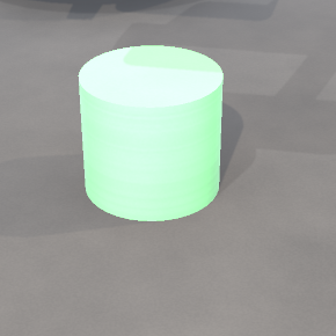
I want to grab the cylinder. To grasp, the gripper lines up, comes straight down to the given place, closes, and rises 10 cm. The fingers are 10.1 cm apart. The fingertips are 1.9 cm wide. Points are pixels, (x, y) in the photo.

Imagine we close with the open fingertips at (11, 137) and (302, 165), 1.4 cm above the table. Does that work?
Yes
